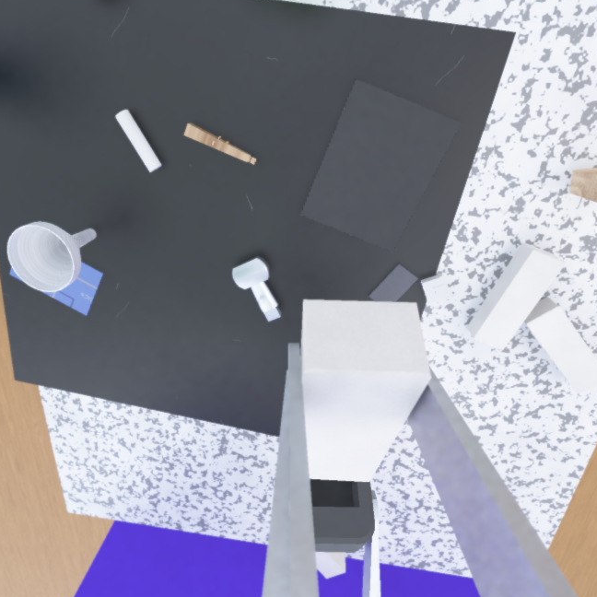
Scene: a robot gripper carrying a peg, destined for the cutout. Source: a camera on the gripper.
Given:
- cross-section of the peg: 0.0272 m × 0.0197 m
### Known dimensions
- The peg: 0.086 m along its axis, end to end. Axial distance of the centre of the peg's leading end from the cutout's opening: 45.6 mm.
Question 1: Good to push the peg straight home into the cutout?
No. Twist the peg 2° anticlockwise, as seen from its rear end. Then guide it straight in.
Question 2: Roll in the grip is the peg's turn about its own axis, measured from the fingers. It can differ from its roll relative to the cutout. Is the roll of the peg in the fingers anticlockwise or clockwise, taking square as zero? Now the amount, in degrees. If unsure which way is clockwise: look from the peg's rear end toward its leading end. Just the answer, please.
Clockwise, 3°
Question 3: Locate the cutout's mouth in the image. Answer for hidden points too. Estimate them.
(326, 481)
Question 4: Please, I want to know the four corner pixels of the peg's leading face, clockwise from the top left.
(298, 428), (363, 431), (366, 480), (297, 476)
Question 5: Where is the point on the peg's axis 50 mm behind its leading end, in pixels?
(345, 400)
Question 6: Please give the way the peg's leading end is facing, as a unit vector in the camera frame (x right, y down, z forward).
[0.03, 0.62, 0.78]
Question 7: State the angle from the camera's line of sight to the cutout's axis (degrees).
13°
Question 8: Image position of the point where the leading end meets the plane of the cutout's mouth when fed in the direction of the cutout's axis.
(325, 481)
